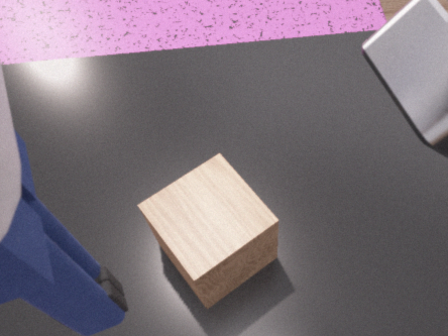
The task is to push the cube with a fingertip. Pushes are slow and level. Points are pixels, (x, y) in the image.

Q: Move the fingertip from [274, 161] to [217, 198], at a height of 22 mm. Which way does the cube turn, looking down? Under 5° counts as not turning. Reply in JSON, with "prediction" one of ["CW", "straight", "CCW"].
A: {"prediction": "CCW"}
